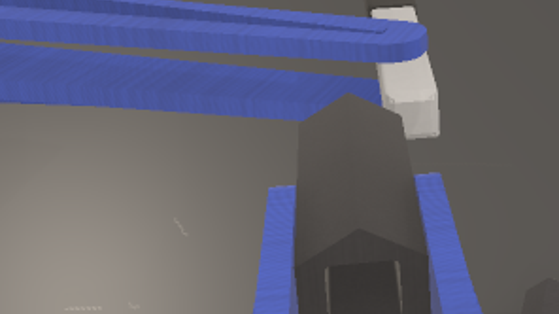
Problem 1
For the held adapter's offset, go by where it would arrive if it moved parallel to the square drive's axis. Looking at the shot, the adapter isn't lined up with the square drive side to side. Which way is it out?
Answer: Left
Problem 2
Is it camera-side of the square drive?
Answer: No.
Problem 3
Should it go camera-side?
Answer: Yes.
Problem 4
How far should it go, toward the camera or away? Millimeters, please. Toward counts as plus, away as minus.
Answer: +1.1 mm
